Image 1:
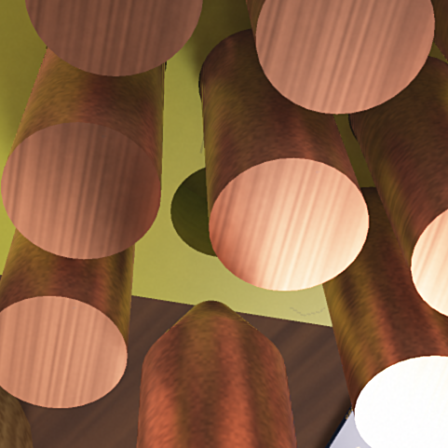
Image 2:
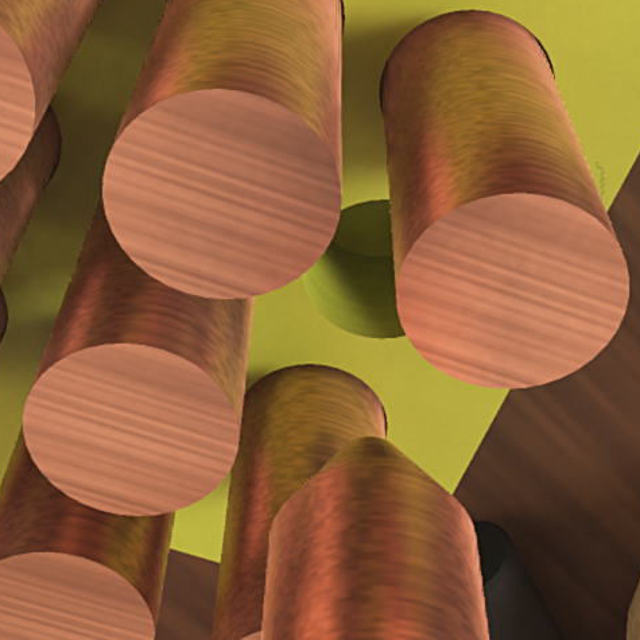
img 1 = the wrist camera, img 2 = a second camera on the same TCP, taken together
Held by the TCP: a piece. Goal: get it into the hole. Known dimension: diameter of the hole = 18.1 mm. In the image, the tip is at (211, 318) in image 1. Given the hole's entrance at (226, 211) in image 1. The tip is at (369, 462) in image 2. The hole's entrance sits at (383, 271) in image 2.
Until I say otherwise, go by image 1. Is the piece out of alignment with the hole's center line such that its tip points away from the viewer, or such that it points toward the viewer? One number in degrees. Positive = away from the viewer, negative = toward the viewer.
0
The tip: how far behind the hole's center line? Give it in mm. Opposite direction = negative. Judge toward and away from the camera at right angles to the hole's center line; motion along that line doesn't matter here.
-1.7
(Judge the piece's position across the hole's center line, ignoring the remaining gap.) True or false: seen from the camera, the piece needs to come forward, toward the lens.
False
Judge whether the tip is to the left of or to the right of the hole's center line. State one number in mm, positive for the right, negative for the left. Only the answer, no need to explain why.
-3.4
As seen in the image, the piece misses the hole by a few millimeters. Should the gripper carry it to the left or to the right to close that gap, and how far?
To the right, 3.4 mm
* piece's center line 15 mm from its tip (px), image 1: (214, 404)
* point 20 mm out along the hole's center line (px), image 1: (233, 290)
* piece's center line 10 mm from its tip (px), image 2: (372, 543)
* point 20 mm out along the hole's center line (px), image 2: (389, 382)
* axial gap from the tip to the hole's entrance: 27.6 mm
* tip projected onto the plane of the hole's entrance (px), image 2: (365, 295)
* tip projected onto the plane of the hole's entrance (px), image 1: (204, 204)
